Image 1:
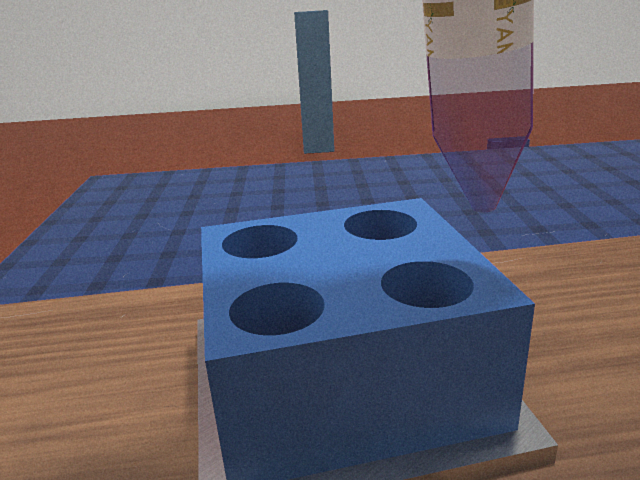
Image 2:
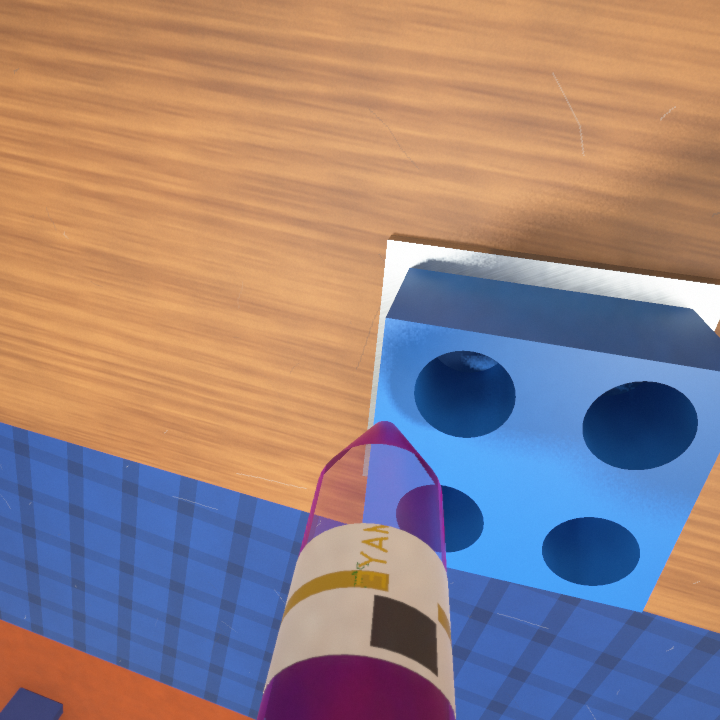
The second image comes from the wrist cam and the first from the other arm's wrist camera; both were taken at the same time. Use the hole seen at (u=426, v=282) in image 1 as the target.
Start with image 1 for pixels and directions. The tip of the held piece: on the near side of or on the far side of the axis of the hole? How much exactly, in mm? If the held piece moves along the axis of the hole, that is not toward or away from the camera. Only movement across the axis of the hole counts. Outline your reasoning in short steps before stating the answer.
Image 1: tip at (484, 207), hole at (426, 282)
Image 2: tip at (385, 431), hole at (463, 396)
Let g be the gap along the axis, d the offset away from image 1's camera, and s the offset to the right in image 1
s ≈ 16.8 mm
In image 1 it looks 25.1 mm out along the axis: 0.86 g + 0.51 d - 0.03 s = 25.1
In image 2 it looks -20.0 mm across the axis (right is positive): -0.52 d - 0.86 s = -20.0
Solving: g = 23.4 mm, d = 10.7 mm
Answer: Far side, 10.7 mm

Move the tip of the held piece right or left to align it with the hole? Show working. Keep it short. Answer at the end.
Tip at (484, 207), hole at (426, 282)
Gap along the axis ≈ 23.3 mm
Pushed straight in, it lands at (479, 270)
Its miss has a component of 51.7 px right
Scale that way ≈ 3.08 px/mm
Offset = 51.7 / 3.08 = 16.8 mm
Answer: Left

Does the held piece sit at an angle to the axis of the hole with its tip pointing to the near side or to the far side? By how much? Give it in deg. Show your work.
If it were straight, the held piece would be seen about 68° from end-on
It's seen about 64° from end-on
Its tail end leans 68 - 64 = 4° to the near side, so its tip points to the far side
Answer: Far side, 4°
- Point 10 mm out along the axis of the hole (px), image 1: (427, 256)
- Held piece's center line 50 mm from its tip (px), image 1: (478, 46)
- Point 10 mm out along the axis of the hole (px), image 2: (462, 413)
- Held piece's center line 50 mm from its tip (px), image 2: (370, 580)
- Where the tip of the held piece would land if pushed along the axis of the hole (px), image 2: (398, 390)

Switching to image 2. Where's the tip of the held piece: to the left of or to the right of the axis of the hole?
Left
